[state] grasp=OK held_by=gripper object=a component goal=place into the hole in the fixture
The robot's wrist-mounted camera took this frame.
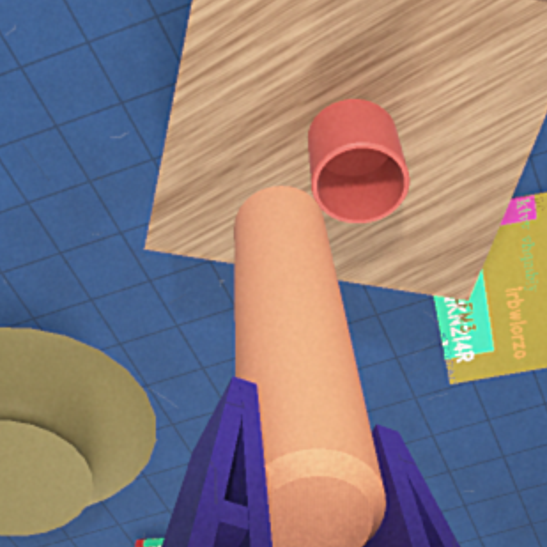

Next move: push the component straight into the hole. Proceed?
Not yet. Tilt the component's back end 4° left and 8° away from the camera, pivoting on its leading end. Shift the component 19.5 mm right and 11.9 mm away from the camera. Then slide it straight in.
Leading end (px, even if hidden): [278, 221]
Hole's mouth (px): [360, 184]
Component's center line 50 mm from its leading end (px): [300, 408]
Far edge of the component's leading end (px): [282, 252]
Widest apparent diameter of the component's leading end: 71 px
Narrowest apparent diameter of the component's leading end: 62 px
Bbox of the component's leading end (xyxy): [243, 190, 313, 252]
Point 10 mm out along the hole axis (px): [365, 211]
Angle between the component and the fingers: 0°
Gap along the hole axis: 24.9 mm
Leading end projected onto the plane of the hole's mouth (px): [277, 152]
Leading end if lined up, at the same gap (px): [373, 256]
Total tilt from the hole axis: 9°
